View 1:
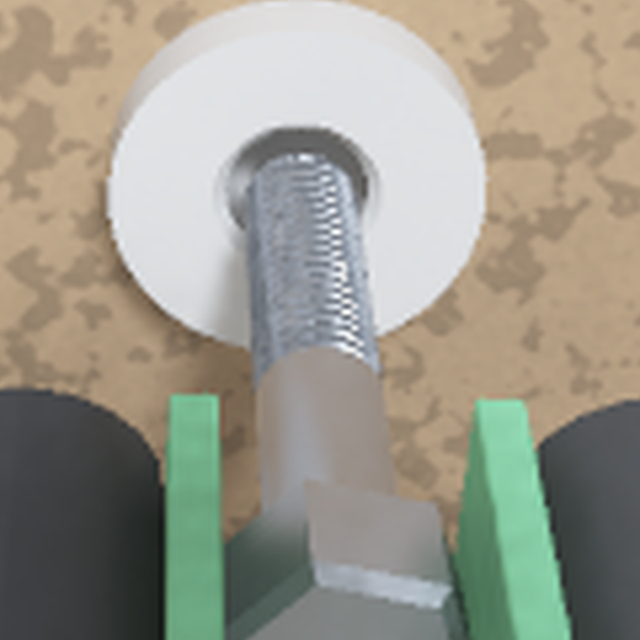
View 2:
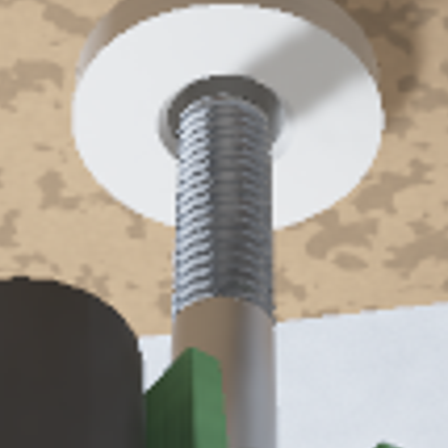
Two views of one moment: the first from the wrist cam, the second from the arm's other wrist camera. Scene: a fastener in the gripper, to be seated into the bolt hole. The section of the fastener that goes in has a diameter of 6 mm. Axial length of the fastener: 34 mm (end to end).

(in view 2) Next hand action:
It's lined up and straight, so push it straight in.
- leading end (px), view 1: (299, 199)
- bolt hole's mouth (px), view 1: (297, 197)
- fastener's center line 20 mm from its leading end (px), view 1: (324, 443)
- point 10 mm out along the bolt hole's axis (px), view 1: (309, 309)
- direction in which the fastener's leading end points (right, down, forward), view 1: [0.00, -0.43, 0.90]
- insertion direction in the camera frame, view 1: [0.00, -0.43, 0.90]
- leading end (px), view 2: (224, 127)
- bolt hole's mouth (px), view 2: (226, 125)
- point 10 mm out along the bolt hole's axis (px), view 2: (225, 239)
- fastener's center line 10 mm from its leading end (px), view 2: (223, 241)
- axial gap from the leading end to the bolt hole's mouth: 0.2 mm
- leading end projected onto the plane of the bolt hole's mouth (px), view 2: (224, 125)
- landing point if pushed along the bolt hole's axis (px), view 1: (298, 197)
